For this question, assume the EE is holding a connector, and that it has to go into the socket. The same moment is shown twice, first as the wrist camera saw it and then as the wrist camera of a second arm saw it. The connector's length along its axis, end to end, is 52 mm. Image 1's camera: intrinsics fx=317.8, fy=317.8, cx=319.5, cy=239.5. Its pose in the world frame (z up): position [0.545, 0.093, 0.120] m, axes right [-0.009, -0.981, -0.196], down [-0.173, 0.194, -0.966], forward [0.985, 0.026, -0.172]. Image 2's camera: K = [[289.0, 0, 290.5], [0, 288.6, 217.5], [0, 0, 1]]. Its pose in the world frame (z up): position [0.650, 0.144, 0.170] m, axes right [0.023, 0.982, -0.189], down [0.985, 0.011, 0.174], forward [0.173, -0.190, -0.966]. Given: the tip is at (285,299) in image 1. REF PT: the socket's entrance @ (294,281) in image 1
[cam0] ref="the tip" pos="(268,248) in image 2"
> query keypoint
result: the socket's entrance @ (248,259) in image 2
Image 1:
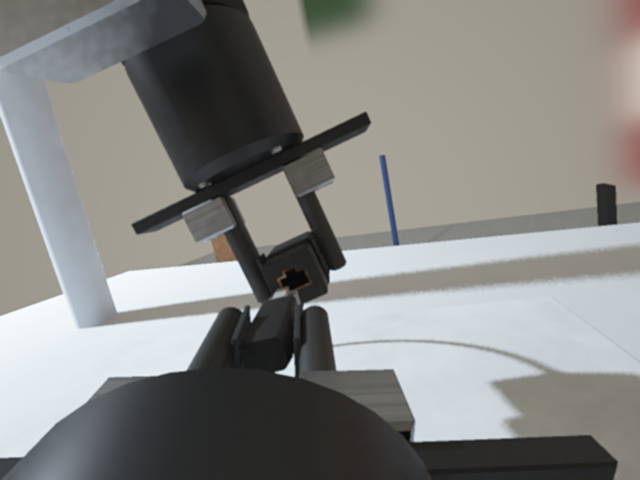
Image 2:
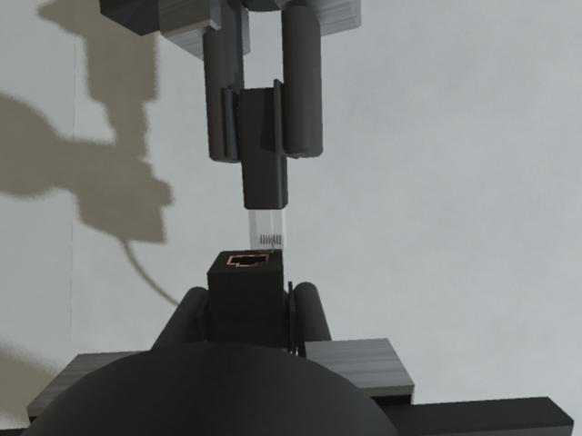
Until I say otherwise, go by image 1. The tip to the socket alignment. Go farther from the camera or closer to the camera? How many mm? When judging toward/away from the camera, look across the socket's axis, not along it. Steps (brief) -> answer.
Image 1: tip at (285,299), socket at (294,281)
Image 2: tip at (268,248), socket at (248,259)
Let g be the gap along the axis, d the offset away from image 1's camera, and s the offset to the right in image 1
s ≈ -1.5 mm
In image 1 it looks 8.7 mm out along the axis: 0.29 g + 0.96 d + 0.02 s = 8.7
In image 2 it looks 3.4 mm out along the axis: 0.95 g + 0.22 d + 0.24 s = 3.4
Solving: g = 2.0 mm, d = 8.5 mm
Answer: 8.5 mm closer
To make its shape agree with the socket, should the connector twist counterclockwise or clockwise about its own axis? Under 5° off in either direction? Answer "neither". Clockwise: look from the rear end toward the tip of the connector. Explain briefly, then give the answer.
Across its tip, its midline runs from (273,302) to (298,296)
Matched to the socket, that would run from (273,304) to (297,294)
So it's rolled about 11° clockwise
Answer: counterclockwise
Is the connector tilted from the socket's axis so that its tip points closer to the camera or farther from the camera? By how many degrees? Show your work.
If it were straight, the connector would be seen about 20° from end-on
It's seen about 19° from end-on
Its rear end leans 20 - 19 = 1° closer to the camera, so its tip points farther from the camera
Answer: 1° farther
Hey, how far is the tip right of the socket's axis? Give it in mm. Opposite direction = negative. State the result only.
-1.5
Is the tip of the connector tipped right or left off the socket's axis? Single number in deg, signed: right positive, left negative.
1
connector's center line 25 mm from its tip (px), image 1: (277,320)
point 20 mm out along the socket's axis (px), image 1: (290,295)
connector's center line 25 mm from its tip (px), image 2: (265,177)
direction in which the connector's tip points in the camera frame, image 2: [0.03, 0.97, 0.23]
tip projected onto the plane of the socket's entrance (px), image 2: (269,253)
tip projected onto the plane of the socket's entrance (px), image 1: (286,298)
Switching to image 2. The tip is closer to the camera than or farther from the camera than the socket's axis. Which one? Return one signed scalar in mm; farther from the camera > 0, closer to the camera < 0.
4.9
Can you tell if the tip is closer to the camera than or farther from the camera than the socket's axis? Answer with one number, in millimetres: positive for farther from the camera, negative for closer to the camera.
4.9
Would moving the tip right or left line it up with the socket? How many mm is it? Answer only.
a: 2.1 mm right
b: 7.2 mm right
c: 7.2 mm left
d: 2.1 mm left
c
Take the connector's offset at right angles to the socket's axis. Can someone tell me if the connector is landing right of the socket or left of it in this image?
It's landing right of it.
